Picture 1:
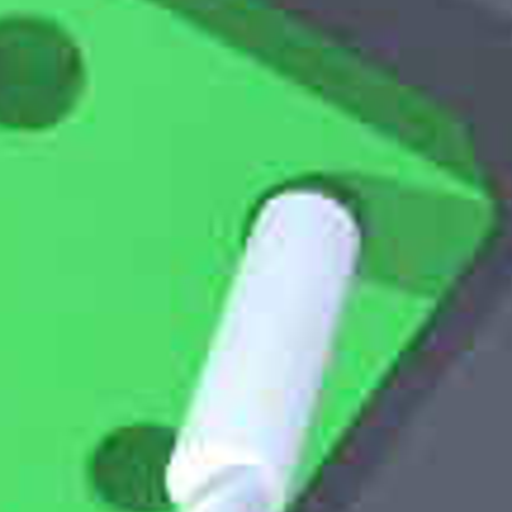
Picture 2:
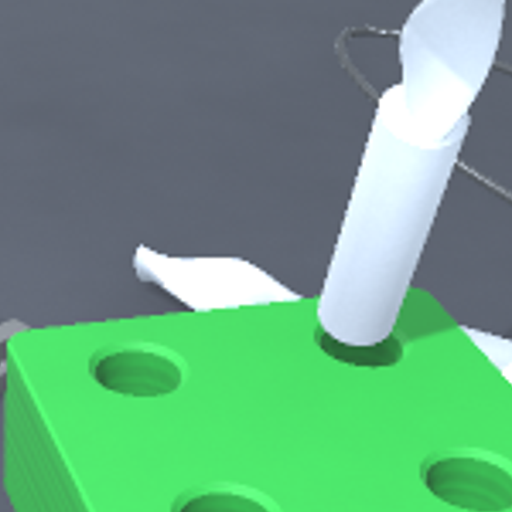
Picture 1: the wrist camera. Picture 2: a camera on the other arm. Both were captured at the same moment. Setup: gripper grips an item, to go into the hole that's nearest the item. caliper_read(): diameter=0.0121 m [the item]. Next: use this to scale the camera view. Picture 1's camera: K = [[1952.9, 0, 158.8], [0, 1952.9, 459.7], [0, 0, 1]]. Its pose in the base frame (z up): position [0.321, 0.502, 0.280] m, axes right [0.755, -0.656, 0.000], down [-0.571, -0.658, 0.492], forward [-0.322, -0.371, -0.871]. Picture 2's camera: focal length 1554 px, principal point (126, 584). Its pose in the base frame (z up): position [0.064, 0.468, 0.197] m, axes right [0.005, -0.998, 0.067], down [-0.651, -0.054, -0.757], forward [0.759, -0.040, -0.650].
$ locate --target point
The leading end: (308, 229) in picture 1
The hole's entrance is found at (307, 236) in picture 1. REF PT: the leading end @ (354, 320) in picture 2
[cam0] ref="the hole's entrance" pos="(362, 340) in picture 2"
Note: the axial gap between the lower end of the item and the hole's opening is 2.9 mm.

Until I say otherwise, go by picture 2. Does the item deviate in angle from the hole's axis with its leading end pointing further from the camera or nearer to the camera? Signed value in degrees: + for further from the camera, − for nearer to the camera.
20

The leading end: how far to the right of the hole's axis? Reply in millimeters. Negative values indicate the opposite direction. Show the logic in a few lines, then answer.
Leading end at (354, 320), hole at (362, 340)
Gap along the axis ≈ 2.9 mm
Pushed straight in, it lands at (351, 335)
Its miss has a component of 11.8 px to the left
Scale that way ≈ 6.35 px/mm
Offset = 11.8 / 6.35 = 1.9 mm
=> -1.9

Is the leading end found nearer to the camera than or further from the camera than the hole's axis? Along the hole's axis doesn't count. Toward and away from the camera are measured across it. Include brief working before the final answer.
Picture 2: leading end at (354, 320), hole at (362, 340)
Picture 1: leading end at (308, 229), hole at (307, 236)
Let g be the gap along the axis, d the offset away from picture 2's camera, and s the offset to the right in picture 2
s ≈ -1.9 mm
In picture 2 it looks 3.0 mm out along the axis: 0.86 g + 0.51 d = 3.0
In picture 1 it looks 0.3 mm across the axis (right is positive): 0.95 d + 0.31 s = 0.3
Solving: g = 2.9 mm, d = 0.9 mm
=> further

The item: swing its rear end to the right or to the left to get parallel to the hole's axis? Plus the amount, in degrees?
left, 5°

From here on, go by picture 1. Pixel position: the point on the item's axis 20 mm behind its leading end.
(273, 338)

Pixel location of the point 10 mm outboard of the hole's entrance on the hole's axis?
(313, 270)

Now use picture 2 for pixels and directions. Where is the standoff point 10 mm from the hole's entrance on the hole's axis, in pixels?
(373, 285)

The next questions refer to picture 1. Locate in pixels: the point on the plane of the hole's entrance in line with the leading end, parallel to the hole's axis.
(307, 219)
